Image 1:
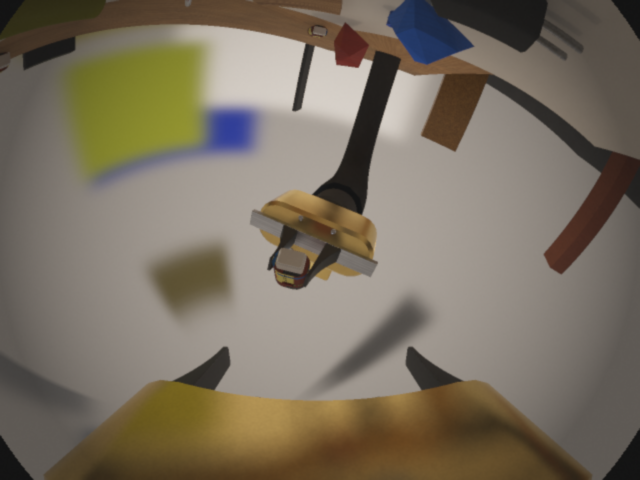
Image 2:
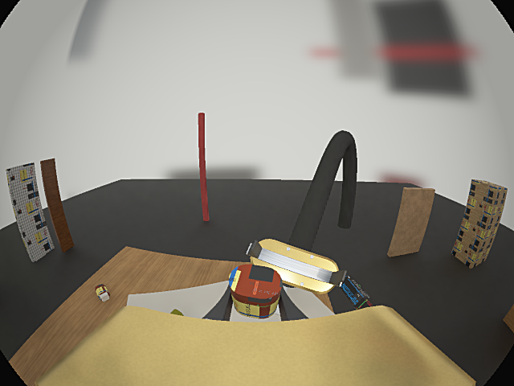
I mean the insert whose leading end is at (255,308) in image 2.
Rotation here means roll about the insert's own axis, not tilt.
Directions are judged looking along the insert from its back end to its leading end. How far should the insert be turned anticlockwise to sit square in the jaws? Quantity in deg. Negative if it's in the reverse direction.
12
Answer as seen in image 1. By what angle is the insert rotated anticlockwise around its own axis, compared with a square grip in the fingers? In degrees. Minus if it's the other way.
12
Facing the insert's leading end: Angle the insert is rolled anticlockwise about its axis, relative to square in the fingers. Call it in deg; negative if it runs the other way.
12
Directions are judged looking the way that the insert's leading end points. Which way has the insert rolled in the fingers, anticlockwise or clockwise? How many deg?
12° clockwise
